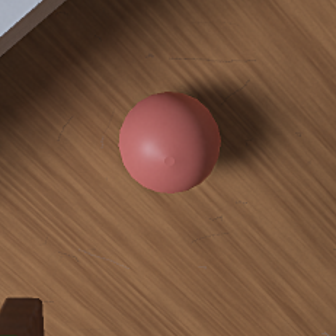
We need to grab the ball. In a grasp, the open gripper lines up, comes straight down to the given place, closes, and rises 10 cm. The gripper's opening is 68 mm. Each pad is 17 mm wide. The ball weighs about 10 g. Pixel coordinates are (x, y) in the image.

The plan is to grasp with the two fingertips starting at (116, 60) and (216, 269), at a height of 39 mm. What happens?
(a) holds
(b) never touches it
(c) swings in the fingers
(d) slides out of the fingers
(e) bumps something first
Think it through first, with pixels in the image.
Way in: clear.
Between the pads: nothing. They close 7 mm short of it.
Answer: b
